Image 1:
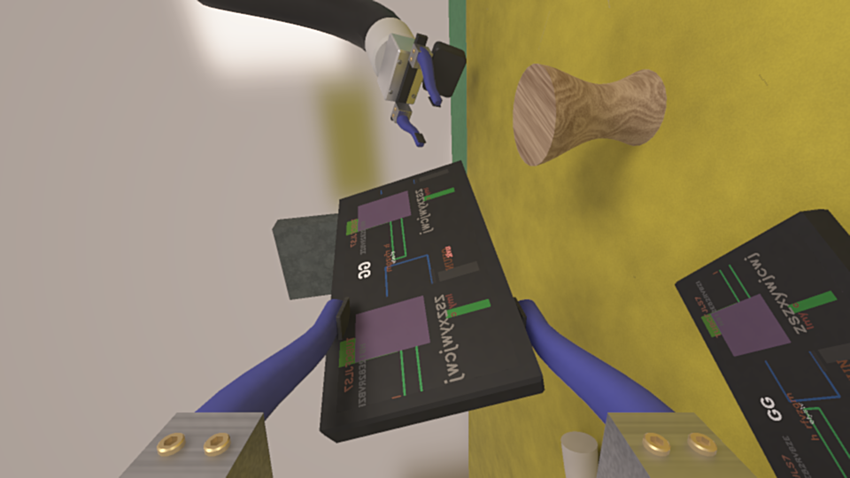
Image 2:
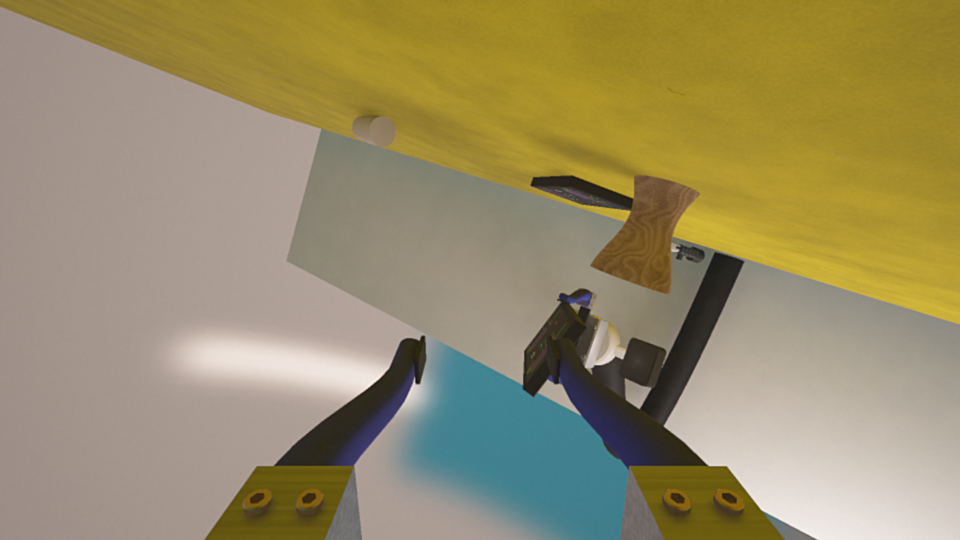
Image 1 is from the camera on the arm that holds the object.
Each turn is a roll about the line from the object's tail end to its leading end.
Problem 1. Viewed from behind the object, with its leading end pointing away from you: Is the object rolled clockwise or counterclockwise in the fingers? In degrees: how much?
Counterclockwise, 16°

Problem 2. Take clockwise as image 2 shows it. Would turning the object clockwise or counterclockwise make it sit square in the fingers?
Counterclockwise

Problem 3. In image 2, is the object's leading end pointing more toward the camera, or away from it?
Toward

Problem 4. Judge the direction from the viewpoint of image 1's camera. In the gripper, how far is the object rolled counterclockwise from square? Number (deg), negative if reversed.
16
